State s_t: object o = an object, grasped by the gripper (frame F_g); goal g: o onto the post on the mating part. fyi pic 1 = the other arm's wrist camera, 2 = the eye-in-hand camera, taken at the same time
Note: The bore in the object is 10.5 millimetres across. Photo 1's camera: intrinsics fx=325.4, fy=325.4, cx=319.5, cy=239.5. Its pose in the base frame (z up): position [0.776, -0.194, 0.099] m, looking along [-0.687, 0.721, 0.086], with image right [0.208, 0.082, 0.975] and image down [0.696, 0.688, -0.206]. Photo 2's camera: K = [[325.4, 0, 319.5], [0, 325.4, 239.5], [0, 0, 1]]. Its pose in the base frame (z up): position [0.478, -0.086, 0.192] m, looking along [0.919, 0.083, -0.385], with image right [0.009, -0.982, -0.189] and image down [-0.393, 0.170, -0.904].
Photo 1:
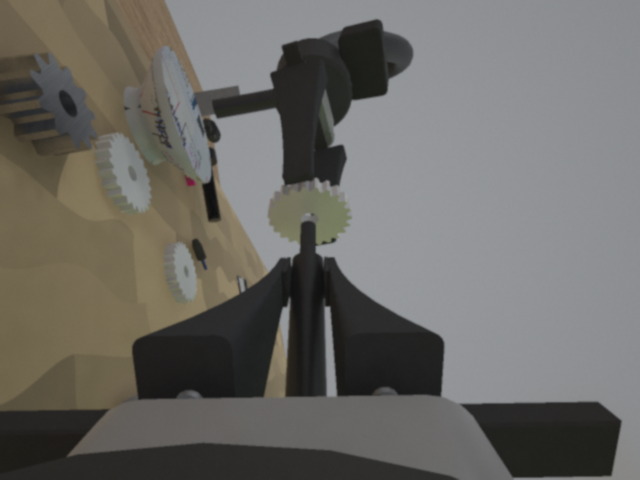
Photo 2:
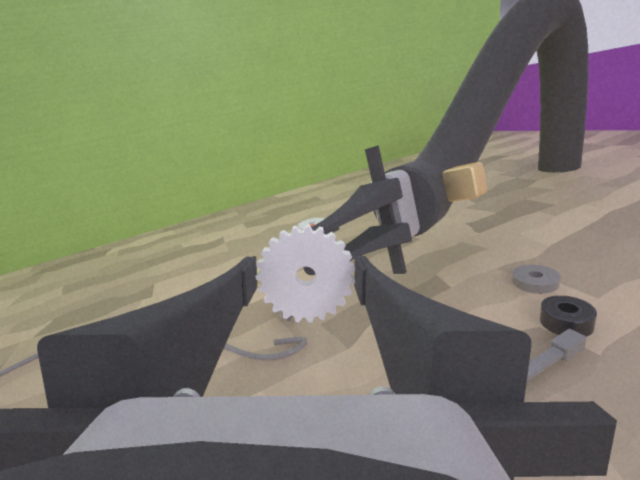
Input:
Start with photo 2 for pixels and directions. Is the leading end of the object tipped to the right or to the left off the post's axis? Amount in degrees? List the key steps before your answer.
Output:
Leading end at [306, 271]
10 mm back along its center line: [305, 277]
If it were straight, that would be at [305, 277]
The difference has a component of 0.1 px to the right
At about 1.99 px/mm, that's 0.1 / 1.99 = 0.1 mm
Its rear end leans asin(0.1 / 10) = 1° that way, so its leading end points to the left
So: Left, 1°

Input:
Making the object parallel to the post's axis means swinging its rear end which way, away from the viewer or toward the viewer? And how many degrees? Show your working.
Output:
If it were straight, the object would be seen about 17° from end-on
It's seen about 17° from end-on
Its rear end leans 17 - 17 = 0°
So: 0°

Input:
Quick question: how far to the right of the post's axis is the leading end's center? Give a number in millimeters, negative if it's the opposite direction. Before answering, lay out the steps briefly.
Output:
Leading end at [306, 271], post at [311, 268]
Gap along the axis ≈ 6.4 mm
Pushed straight on, it lands at [306, 268]
Its miss has a component of 5.1 px to the left
Scale that way ≈ 1.82 px/mm
Offset = 5.1 / 1.82 = 2.8 mm
So: -2.8

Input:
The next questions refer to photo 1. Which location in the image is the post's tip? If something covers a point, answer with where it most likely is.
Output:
[308, 224]

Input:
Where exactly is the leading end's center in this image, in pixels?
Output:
[309, 219]

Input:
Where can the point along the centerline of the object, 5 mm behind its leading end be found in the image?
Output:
[309, 213]

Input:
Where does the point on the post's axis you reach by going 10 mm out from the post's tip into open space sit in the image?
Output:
[308, 211]

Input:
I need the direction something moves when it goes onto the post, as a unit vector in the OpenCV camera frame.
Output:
[0.01, 0.76, -0.64]

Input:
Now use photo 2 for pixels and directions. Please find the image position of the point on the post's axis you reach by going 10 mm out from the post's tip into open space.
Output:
[311, 273]

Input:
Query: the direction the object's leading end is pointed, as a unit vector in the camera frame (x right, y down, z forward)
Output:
[-0.02, -0.19, 0.98]

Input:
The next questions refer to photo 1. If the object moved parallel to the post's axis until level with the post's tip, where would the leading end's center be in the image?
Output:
[309, 227]
